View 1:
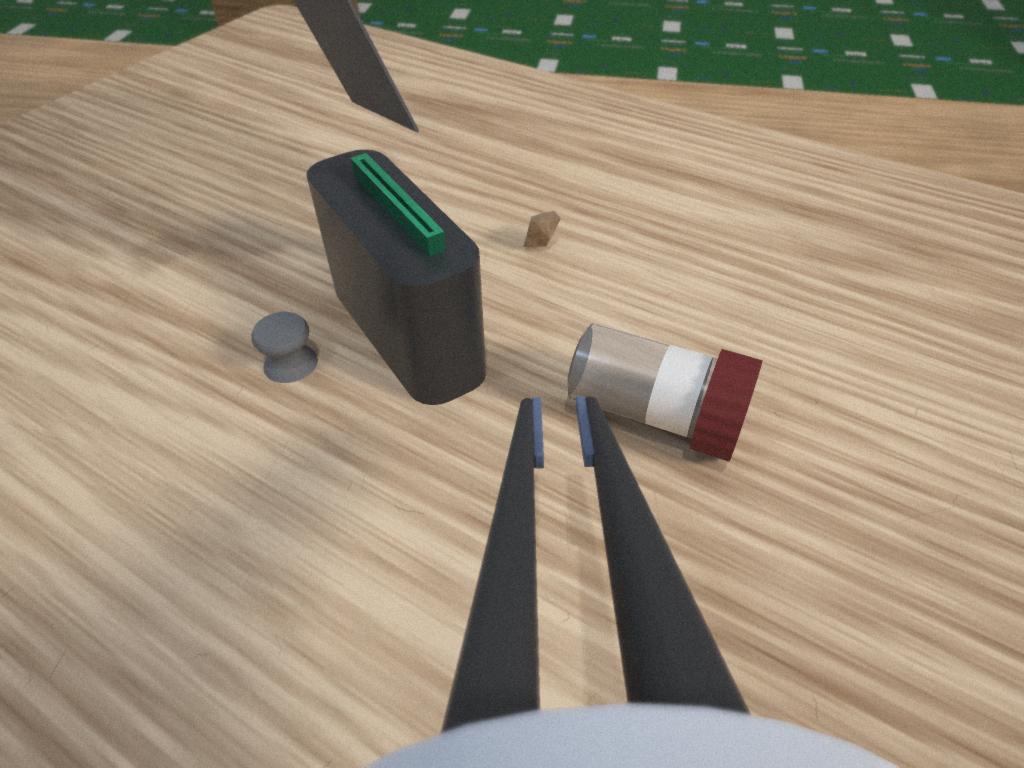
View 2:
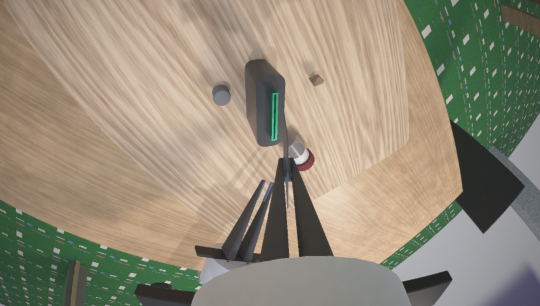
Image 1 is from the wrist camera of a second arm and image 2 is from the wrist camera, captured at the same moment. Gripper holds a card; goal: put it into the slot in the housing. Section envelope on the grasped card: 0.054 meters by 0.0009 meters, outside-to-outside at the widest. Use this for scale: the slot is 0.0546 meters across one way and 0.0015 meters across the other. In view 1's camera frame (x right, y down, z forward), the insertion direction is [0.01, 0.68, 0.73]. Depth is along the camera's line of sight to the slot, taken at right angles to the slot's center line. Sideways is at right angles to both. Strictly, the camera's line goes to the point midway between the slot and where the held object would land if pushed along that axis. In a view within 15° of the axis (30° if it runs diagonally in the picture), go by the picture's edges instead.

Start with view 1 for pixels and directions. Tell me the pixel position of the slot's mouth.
(394, 192)

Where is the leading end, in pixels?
(383, 115)

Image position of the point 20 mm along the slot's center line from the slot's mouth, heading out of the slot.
(386, 138)

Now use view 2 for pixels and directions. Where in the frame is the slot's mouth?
(274, 118)

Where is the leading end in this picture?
(283, 131)

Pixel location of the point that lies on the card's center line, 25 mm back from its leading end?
(284, 141)

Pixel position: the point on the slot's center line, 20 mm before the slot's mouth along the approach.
(280, 127)

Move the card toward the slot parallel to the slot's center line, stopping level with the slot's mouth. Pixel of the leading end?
(275, 118)

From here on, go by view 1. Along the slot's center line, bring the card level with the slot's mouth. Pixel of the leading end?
(394, 192)

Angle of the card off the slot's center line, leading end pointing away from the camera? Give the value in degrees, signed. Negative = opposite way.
-6

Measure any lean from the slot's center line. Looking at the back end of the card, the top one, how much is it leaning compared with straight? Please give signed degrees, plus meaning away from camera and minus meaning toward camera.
+6°

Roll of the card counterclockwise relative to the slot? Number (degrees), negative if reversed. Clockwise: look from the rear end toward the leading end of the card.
+1

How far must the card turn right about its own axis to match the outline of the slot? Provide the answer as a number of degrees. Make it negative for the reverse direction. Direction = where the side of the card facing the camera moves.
-1

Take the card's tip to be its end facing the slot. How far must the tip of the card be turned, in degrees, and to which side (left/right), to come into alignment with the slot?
21 degrees, left

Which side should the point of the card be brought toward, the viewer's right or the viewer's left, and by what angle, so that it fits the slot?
The viewer's left, 21°

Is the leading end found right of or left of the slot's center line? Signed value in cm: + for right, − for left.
+0.02
